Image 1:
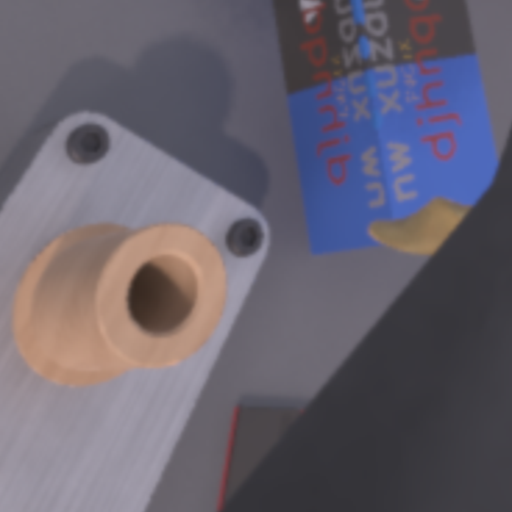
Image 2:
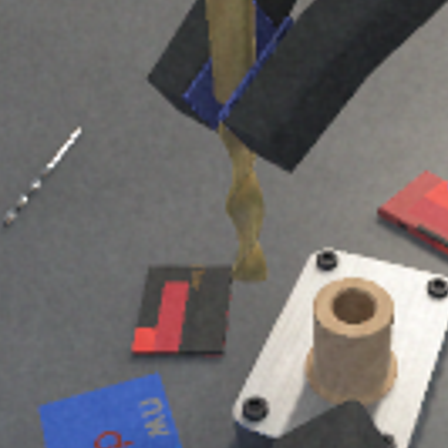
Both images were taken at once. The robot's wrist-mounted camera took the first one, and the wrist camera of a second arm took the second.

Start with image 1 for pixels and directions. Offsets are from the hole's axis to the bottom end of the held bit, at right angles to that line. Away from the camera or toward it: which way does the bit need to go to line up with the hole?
toward
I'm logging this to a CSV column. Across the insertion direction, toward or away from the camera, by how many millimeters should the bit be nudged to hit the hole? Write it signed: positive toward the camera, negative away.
24
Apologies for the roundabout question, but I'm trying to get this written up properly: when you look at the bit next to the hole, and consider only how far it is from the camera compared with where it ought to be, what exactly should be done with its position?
Move it closer to the camera
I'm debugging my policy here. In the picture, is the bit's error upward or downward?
Upward
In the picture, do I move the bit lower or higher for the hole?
Move it lower in the picture.
